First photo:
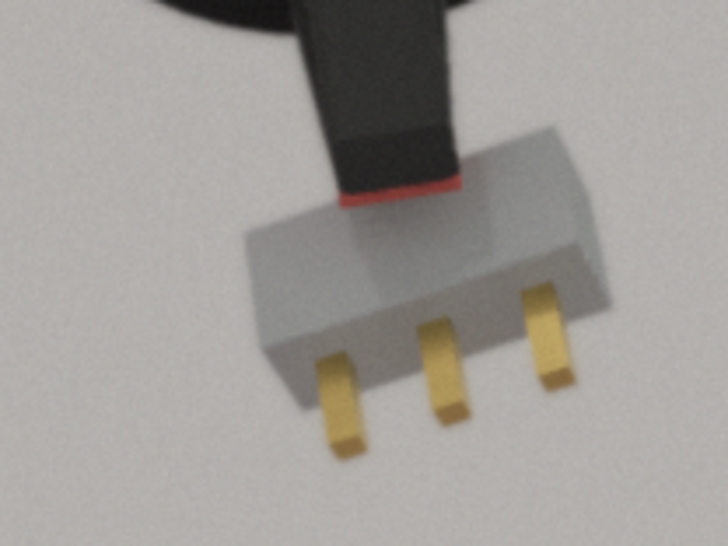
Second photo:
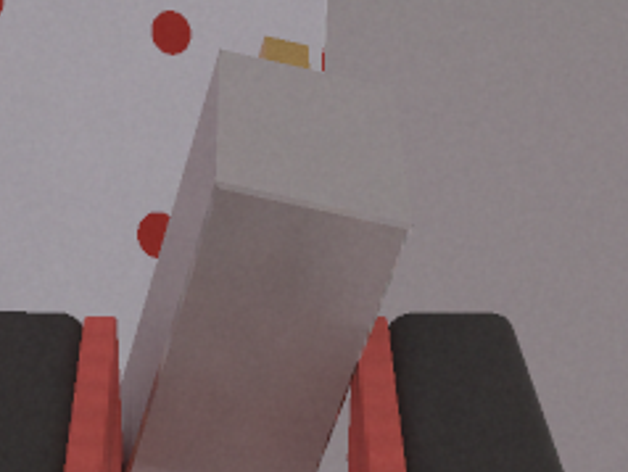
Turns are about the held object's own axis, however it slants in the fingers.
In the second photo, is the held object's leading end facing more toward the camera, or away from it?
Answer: away

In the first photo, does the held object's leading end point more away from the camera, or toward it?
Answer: toward

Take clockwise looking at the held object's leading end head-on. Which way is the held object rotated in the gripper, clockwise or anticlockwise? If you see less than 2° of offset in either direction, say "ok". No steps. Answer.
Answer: anticlockwise

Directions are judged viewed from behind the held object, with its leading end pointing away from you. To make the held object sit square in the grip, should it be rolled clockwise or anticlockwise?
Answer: anticlockwise
